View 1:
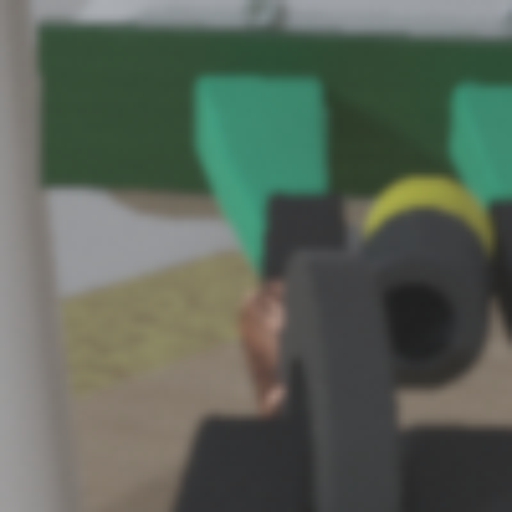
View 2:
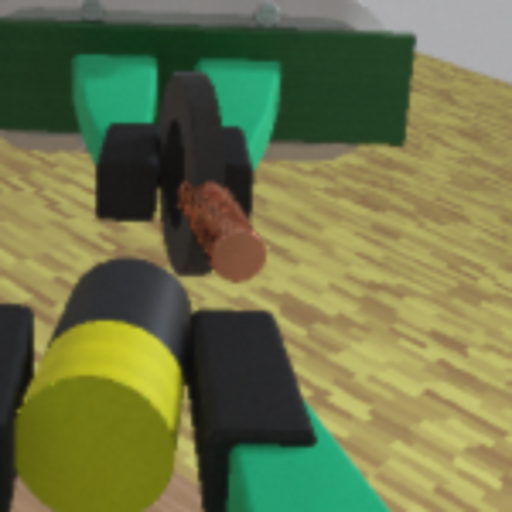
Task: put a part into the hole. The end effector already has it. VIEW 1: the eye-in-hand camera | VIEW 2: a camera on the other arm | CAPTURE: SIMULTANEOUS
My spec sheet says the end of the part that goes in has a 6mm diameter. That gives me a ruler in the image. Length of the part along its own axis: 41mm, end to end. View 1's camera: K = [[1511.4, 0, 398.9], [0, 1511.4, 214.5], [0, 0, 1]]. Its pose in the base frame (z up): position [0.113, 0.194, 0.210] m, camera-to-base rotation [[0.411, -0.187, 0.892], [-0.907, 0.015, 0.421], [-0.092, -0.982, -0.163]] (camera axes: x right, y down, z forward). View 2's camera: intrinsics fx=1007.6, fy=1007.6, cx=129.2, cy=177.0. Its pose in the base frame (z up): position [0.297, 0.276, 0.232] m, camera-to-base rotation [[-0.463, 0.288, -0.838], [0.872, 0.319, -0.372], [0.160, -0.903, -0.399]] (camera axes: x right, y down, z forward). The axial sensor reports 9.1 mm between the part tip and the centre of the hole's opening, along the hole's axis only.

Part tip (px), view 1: [276, 318]
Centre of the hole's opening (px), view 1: [415, 325]
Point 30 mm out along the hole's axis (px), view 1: [390, 493]
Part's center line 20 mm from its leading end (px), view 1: [311, 424]
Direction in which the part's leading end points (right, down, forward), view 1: [-0.19, -0.26, 0.95]
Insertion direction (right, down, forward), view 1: [0.06, -0.28, 0.96]
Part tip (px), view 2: [239, 257]
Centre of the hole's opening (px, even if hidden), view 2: [130, 315]
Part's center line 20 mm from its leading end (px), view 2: [200, 193]
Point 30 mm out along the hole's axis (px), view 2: [158, 215]
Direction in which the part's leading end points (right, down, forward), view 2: [0.13, 0.31, -0.94]
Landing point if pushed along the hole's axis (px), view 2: [238, 292]
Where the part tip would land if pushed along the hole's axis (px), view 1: [292, 279]
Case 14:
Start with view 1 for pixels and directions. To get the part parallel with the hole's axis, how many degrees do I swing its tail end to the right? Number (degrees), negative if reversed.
-14
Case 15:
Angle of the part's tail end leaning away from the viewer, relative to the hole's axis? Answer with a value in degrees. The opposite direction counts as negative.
-4
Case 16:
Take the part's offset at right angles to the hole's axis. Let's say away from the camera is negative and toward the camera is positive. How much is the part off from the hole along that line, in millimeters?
+1 mm
